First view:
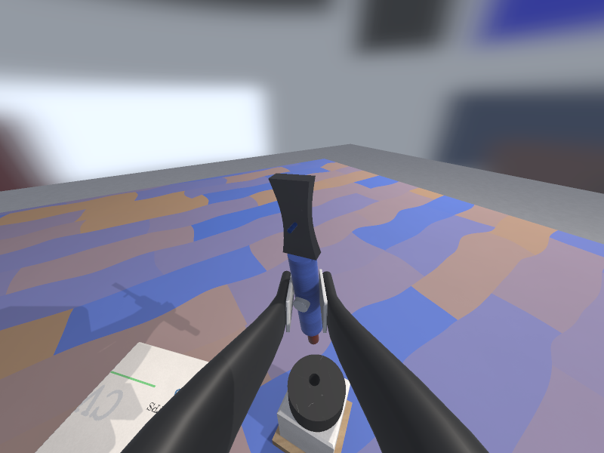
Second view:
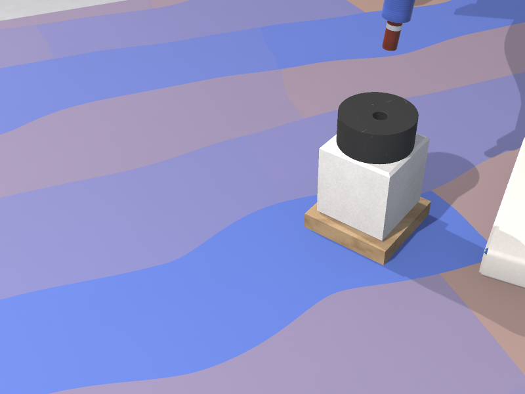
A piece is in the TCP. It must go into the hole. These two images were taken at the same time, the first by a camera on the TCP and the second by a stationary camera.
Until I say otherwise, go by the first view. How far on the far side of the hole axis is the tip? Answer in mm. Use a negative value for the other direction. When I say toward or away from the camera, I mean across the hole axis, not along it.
3
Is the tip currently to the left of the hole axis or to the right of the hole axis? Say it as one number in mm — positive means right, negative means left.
-1
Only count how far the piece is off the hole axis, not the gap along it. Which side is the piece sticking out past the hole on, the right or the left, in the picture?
left
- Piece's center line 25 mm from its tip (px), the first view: [308, 301]
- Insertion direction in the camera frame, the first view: [0.01, 0.86, 0.51]
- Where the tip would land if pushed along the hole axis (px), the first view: [312, 371]
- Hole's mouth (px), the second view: [380, 115]
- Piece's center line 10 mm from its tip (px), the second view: [395, 17]
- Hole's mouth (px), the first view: [314, 379]
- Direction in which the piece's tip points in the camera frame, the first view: [0.10, 0.84, 0.54]
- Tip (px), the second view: [389, 47]
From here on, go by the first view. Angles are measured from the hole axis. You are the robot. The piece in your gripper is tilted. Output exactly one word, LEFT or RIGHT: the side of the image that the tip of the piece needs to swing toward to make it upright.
LEFT
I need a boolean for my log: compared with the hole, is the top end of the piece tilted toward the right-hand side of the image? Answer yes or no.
no
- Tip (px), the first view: [313, 339]
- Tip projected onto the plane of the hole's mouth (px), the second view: [381, 121]
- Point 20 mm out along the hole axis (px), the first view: [315, 356]
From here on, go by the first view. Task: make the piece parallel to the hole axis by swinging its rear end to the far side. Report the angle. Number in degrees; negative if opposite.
3
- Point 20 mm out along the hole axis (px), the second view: [385, 62]
